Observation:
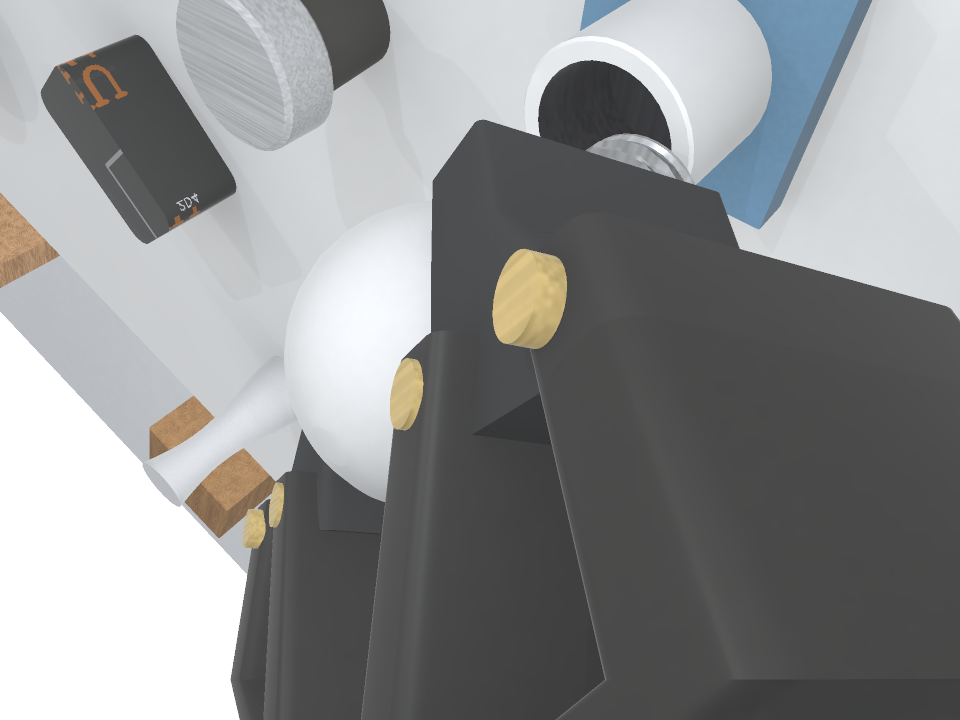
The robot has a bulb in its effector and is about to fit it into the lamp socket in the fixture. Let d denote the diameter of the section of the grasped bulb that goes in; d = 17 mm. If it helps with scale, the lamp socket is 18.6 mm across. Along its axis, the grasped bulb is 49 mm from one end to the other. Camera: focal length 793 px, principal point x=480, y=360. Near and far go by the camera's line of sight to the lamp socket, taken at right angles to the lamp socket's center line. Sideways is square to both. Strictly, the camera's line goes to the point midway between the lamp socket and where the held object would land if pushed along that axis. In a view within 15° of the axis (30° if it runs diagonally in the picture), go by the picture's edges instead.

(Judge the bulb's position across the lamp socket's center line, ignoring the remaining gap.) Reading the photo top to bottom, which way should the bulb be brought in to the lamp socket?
Toward the top
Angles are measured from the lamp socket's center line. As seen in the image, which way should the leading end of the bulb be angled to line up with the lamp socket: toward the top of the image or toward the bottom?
top
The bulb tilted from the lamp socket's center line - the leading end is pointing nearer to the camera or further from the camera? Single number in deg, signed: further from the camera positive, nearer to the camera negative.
1
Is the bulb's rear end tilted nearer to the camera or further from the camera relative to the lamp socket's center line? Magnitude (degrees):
1 deg nearer
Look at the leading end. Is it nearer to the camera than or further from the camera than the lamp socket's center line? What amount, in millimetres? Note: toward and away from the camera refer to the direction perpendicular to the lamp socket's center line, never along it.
0.9 mm nearer
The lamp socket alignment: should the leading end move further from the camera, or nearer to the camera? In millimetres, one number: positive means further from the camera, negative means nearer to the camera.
0.9
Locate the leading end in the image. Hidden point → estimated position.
x=639, y=199
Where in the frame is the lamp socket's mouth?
x=601, y=138
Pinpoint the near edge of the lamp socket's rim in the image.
x=651, y=93
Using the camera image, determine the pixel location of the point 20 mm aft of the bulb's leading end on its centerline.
x=539, y=279
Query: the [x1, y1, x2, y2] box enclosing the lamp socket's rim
[538, 60, 671, 208]
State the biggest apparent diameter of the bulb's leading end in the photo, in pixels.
130
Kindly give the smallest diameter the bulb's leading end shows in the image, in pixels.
104
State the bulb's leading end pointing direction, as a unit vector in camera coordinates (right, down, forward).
[0.63, -0.53, 0.57]
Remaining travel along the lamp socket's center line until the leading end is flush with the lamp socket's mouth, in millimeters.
2.5 mm
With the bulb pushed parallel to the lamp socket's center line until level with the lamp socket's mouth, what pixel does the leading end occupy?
x=649, y=189
